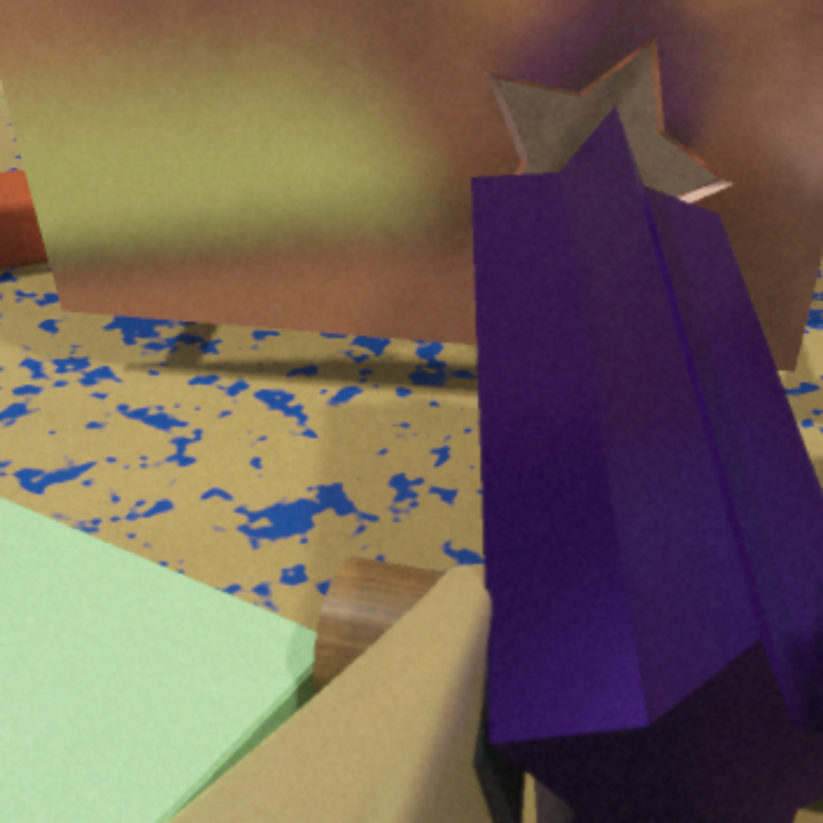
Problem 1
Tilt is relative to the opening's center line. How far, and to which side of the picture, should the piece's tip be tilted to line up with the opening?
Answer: 5° to the right
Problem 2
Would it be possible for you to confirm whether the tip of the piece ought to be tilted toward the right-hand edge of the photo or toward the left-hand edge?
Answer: It ought to be tilted toward the right-hand edge.
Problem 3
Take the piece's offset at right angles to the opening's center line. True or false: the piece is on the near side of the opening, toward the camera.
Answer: False
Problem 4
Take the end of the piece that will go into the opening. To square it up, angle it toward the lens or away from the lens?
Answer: Away from the lens
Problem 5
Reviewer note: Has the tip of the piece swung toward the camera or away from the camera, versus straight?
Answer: The tip has swung 3° toward the camera.
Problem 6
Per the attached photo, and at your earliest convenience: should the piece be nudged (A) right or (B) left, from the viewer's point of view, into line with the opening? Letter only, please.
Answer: A
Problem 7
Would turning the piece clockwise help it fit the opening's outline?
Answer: Yes.
